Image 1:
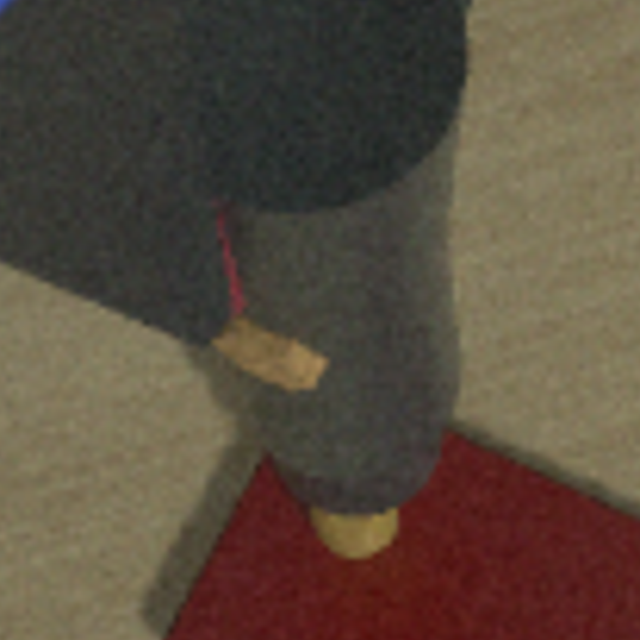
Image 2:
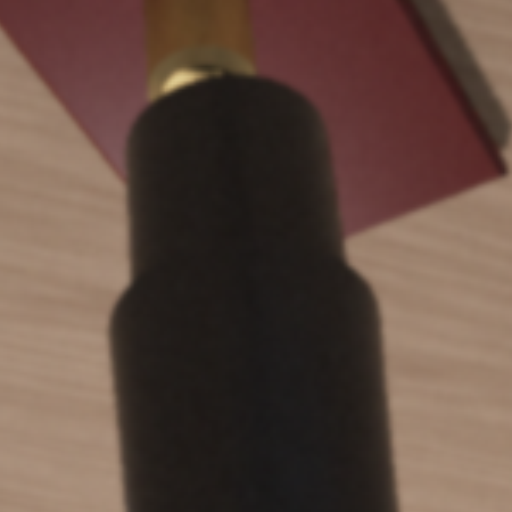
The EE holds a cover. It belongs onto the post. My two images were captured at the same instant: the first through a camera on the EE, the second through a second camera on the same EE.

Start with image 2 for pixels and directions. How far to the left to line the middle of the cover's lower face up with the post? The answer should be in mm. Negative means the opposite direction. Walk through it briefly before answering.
Leading end at (226, 148), post at (203, 97)
Gap along the axis ≈ 7.2 mm
Pushed straight on, it lands at (222, 100)
Its miss has a component of 18.0 px to the right
Scale that way ≈ 9.86 px/mm
Offset = 18.0 / 9.86 = 1.8 mm
Answer: 1.8
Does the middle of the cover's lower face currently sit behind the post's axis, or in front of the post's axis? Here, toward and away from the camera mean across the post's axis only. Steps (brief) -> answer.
Image 2: leading end at (226, 148), post at (203, 97)
Image 1: leading end at (356, 433), post at (344, 456)
Let g be the gap along the axis, d the offset away from image 2's camera, and s the offset to the right in image 2
s ≈ 1.8 mm
In image 2 it looks 5.3 mm out along the axis: 0.66 g + 0.75 d - 0.01 s = 5.3
In image 1 it looks 2.3 mm out along the axis: 0.29 g - 0.84 d + 0.45 s = 2.3
Solving: g = 7.2 mm, d = 0.7 mm
Answer: Behind
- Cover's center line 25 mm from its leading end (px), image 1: (345, 363)
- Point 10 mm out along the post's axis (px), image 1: (339, 431)
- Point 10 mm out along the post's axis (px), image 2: (209, 164)
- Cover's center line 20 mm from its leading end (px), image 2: (240, 298)
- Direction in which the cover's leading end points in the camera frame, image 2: [0.00, -0.72, 0.70]
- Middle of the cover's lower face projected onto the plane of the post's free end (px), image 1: (360, 451)
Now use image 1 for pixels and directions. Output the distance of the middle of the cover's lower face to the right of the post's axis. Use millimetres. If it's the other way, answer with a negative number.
1.9
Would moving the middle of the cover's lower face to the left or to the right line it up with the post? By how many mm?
Left, 1.9 mm
